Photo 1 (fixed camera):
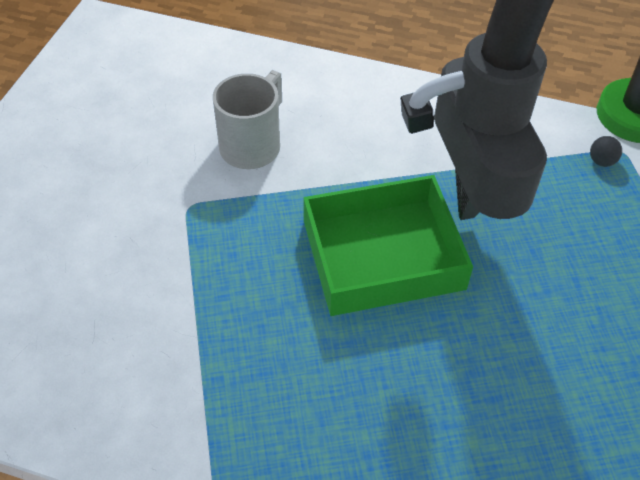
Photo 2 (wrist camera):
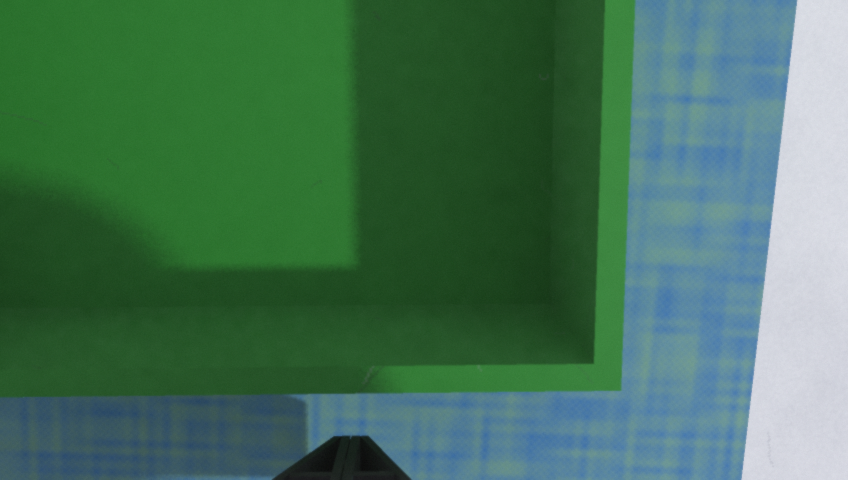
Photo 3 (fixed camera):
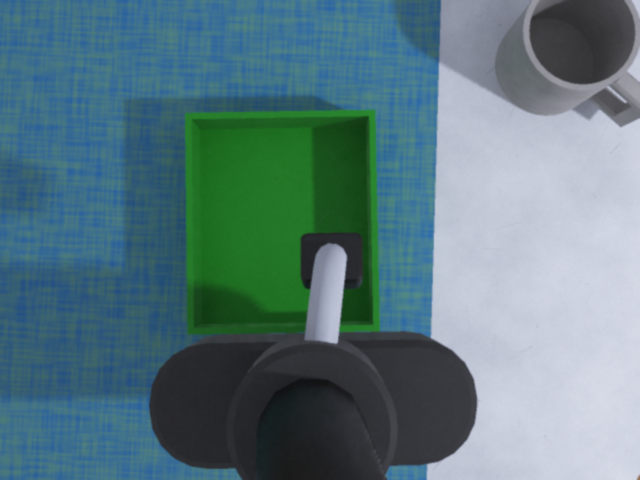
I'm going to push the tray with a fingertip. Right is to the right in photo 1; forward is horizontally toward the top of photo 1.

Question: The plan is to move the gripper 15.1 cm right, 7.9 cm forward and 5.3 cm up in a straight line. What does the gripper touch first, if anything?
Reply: Nothing
